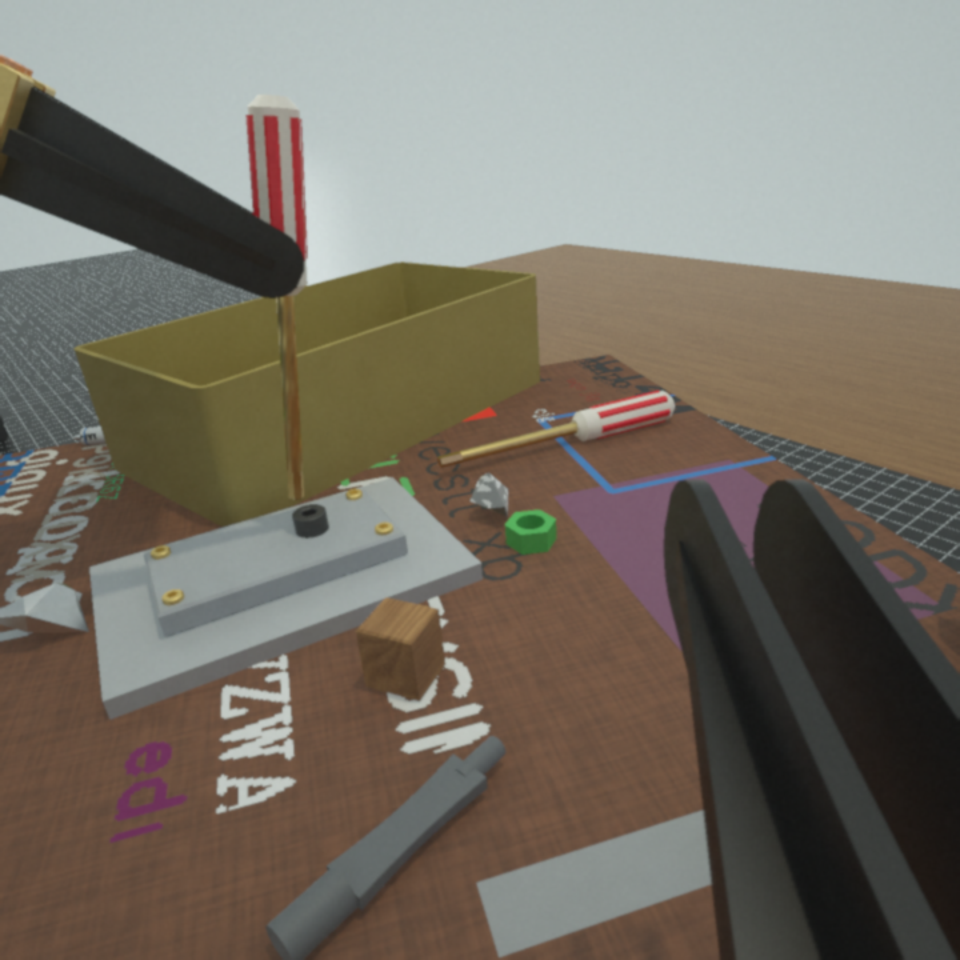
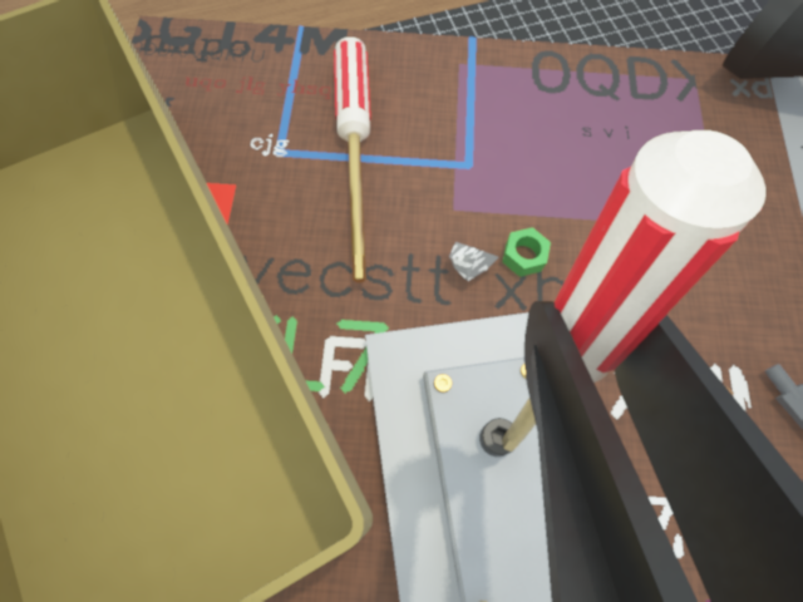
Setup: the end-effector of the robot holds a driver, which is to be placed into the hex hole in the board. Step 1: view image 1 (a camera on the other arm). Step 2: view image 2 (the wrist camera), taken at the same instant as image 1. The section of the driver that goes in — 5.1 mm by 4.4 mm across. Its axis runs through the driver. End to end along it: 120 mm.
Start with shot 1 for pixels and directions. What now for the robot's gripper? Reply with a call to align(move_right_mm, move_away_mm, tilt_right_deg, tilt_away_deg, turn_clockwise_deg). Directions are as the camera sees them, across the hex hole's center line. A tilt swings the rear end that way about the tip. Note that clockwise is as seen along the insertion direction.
align(2.9, 1.3, -8, -1, 0)
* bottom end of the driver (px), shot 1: (296, 497)
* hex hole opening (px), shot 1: (308, 511)
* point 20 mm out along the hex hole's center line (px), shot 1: (297, 459)
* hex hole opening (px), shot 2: (500, 436)
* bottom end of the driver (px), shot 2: (509, 443)
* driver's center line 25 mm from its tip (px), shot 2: (526, 419)
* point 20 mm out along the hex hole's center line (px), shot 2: (514, 427)
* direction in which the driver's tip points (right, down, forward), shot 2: [0.00, 0.49, 0.87]
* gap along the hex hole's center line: 6.9 mm
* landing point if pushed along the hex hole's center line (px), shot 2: (505, 445)
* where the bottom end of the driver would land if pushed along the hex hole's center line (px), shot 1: (300, 515)
